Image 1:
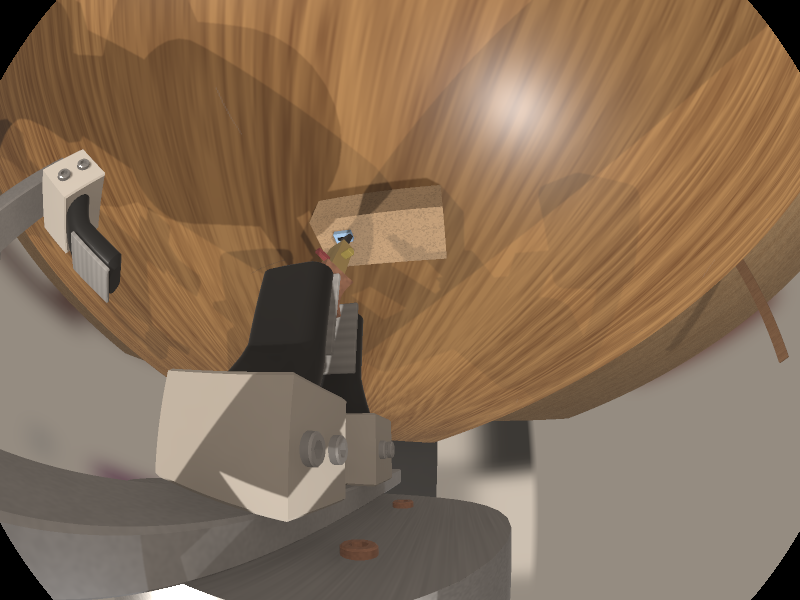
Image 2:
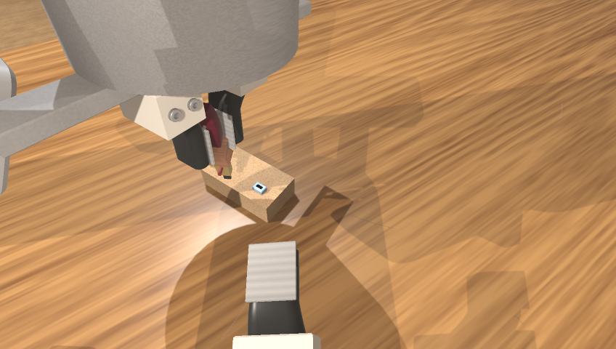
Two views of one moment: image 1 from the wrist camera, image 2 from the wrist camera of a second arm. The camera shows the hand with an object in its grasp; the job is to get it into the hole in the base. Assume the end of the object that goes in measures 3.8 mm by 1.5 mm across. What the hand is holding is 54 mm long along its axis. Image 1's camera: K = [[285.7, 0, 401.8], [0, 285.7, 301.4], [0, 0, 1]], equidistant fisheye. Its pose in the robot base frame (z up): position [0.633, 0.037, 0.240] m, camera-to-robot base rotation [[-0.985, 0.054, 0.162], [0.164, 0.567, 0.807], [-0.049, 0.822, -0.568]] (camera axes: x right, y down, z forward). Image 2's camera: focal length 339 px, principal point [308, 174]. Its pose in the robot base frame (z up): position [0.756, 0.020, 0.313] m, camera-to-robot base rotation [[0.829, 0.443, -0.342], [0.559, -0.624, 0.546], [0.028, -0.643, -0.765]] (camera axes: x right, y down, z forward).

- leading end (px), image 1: [347, 237]
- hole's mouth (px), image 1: [342, 238]
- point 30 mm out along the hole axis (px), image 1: [326, 303]
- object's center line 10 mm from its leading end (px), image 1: [337, 257]
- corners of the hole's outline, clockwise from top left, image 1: [337, 237], [347, 236], [348, 239], [338, 241]
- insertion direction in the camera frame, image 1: [0.05, -0.82, 0.57]
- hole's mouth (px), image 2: [259, 186]
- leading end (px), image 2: [227, 177]
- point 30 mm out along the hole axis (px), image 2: [254, 149]
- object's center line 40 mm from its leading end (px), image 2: [209, 129]
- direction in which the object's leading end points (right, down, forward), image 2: [-0.01, 0.52, 0.86]
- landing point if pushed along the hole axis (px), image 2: [231, 194]
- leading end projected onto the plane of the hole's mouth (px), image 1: [355, 208]
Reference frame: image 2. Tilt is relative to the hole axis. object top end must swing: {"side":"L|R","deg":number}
{"side":"R","deg":3}
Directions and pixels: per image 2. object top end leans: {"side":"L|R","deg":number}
{"side":"L","deg":3}
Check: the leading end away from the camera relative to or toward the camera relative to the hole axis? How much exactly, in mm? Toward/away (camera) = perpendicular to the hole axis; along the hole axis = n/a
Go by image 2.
toward, 2.1 mm
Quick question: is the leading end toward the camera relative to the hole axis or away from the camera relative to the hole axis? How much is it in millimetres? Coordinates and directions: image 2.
toward, 2.1 mm
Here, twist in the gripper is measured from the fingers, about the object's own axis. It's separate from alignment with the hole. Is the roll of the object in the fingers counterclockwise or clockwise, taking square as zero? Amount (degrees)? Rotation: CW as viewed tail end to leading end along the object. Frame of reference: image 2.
Hard to tell from this view: somewhere between 11° counterclockwise and 44° counterclockwise. I'd look again from closer, or from another side.
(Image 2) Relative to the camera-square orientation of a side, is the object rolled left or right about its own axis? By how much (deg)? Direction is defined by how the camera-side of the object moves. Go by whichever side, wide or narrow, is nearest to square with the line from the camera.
Can't tell exactly from this view: probably between 36° left and 8° right. I'd look again from closer, or from another side.
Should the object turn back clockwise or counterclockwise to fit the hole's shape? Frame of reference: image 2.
clockwise
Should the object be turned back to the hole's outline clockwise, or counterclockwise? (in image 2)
clockwise
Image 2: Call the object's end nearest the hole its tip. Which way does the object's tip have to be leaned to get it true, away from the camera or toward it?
Toward
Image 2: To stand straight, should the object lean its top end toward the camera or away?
away
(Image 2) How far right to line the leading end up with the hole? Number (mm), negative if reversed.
15.7
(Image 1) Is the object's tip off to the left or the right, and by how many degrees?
The right, 8°
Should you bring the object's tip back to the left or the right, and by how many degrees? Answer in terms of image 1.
The left, 8°
